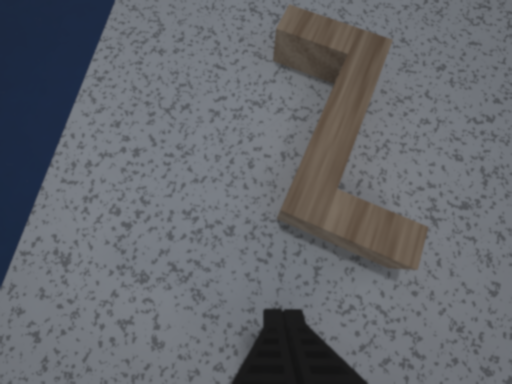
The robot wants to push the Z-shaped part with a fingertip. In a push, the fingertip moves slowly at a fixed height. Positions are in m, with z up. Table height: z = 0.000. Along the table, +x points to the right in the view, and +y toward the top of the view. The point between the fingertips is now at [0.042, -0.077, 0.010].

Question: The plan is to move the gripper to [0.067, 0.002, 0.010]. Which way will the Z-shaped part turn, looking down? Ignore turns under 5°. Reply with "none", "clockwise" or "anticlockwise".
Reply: none

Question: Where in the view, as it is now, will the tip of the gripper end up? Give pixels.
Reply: [326, 152]

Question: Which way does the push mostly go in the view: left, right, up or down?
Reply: up

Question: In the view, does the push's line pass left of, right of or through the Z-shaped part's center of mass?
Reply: Through it

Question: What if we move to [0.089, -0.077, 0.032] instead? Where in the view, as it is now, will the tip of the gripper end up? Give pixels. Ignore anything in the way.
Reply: [428, 337]
